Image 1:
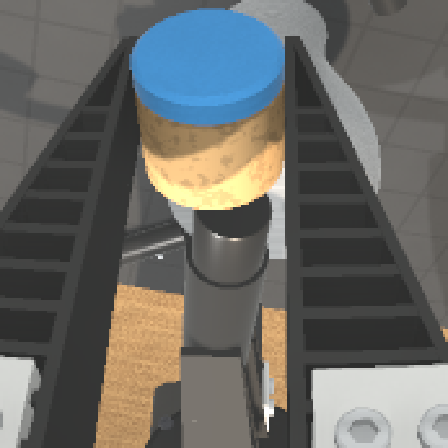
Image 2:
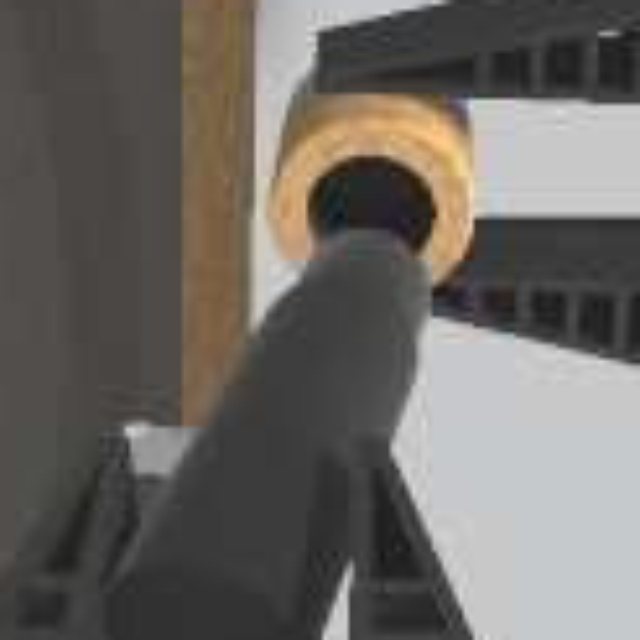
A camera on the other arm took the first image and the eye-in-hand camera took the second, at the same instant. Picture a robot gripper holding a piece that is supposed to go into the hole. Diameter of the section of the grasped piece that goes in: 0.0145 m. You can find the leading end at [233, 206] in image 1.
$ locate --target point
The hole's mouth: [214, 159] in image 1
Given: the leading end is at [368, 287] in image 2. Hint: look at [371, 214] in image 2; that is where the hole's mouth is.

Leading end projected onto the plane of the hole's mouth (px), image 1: [230, 159]
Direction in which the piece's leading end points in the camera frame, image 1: [0.11, -0.72, -0.69]
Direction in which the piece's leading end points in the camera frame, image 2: [0.19, -0.45, 0.87]
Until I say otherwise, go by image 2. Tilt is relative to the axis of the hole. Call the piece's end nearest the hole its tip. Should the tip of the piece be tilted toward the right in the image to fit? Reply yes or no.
no
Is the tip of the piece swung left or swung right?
It's swung right.
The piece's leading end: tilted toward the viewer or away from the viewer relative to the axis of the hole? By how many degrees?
Away, 6°
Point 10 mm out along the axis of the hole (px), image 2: [367, 255]
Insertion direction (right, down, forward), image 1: [0.00, -0.82, -0.58]
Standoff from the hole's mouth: 12.2 mm
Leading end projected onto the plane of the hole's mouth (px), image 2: [372, 235]
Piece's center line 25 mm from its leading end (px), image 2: [321, 387]
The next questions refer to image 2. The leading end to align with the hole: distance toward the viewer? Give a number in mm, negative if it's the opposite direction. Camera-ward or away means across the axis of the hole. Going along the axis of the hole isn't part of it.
+2.8
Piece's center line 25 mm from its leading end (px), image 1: [225, 270]
